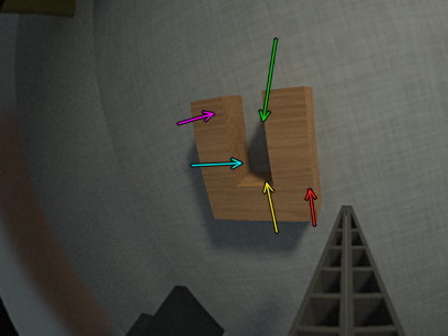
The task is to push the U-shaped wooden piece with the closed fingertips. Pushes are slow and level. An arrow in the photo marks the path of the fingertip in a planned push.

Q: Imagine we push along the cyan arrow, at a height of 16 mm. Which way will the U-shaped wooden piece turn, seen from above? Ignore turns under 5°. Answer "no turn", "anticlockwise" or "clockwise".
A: no turn
